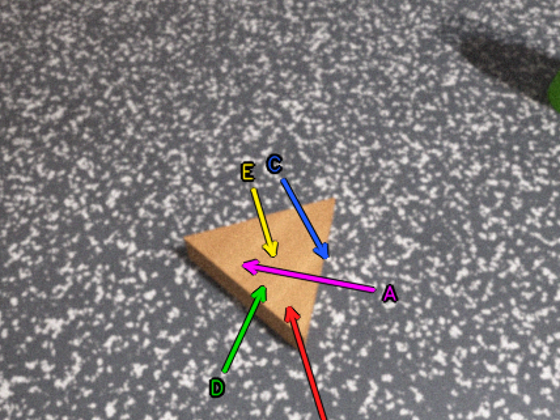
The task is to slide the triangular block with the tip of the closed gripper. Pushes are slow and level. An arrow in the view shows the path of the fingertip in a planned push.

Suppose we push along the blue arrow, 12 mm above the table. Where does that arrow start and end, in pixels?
From (283, 180) to (325, 256)

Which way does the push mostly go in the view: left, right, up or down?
down

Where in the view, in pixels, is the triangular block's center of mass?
(274, 263)

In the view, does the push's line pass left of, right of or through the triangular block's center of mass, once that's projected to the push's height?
Right of it

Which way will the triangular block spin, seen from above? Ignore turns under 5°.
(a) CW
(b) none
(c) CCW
a
